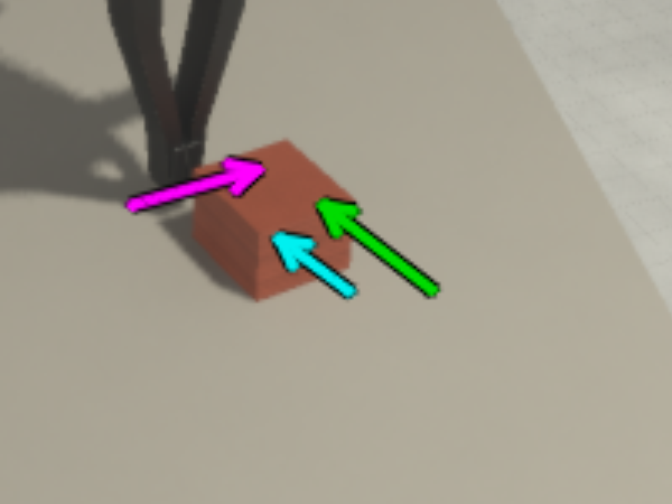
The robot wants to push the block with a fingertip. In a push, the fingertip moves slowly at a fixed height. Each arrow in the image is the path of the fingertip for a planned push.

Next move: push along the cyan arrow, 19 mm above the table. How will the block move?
It slides, and turns clockwise by about 5° (seen from above).
